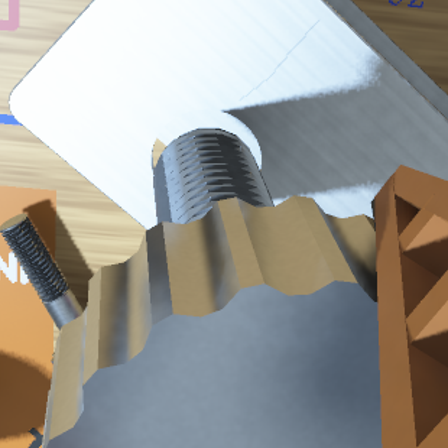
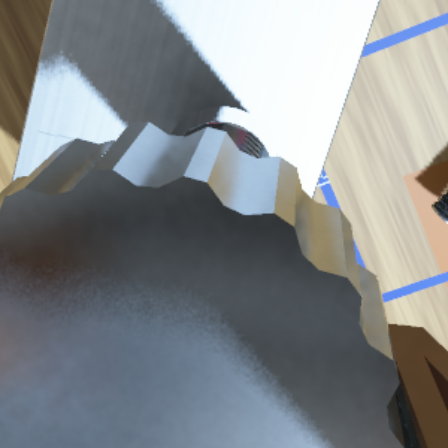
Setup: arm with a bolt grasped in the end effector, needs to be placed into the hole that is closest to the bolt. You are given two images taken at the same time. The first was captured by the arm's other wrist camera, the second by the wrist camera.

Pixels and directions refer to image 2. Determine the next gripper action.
Tilt the bolt's tail end 4.8 degrees right and 7.4 degrees farther from the camera, pivoting on its tip. Then guide it straight in.
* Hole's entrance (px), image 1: [206, 162]
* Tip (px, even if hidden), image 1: [205, 175]
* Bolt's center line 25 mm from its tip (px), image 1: [220, 232]
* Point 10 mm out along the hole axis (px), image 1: [203, 181]
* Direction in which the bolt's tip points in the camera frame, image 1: [-0.14, -0.32, 0.94]
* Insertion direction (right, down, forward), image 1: [0.01, -0.33, 0.94]
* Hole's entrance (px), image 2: [220, 160]
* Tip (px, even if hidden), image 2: [220, 172]
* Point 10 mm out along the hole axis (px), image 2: [220, 181]
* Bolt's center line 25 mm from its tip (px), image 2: [206, 214]
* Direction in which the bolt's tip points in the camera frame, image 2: [0.17, -0.17, 0.97]
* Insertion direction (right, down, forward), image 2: [0.09, -0.29, 0.95]
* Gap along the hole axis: 6.6 mm
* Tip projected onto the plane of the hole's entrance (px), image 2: [220, 158]
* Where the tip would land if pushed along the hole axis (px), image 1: [208, 163]
